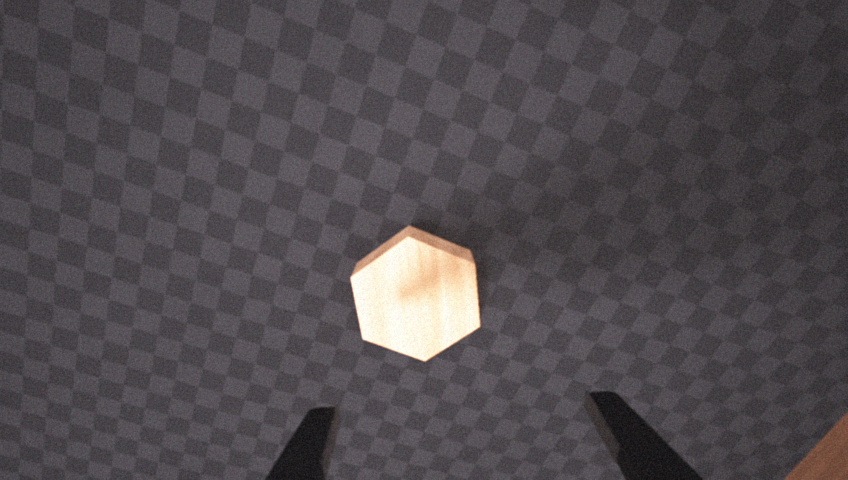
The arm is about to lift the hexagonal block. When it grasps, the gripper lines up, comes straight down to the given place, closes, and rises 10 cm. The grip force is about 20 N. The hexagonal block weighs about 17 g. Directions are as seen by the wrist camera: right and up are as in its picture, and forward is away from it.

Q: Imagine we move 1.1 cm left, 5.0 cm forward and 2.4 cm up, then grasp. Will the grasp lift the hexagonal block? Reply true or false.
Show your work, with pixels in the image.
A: Open fingertips: [340, 298] and [506, 289]
Their height above the table: 0.9 cm
Way in: clear.
The fingers overlap it by 0.6 cm from their tips.
Width at the pads: 4.7 cm
Once gripped, the pads press on it head-on.
Weight: about 17 g
Center of mass: [417, 294], 0.1 cm horizontally from the middle of where it's gripped
The pads can hold that.
Answer: true

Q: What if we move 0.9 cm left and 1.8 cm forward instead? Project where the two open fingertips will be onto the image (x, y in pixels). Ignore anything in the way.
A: [326, 387] and [534, 375]

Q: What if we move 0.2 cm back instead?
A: [338, 416] and [587, 401]

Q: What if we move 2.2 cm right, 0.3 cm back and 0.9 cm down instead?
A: [419, 450] and [671, 435]
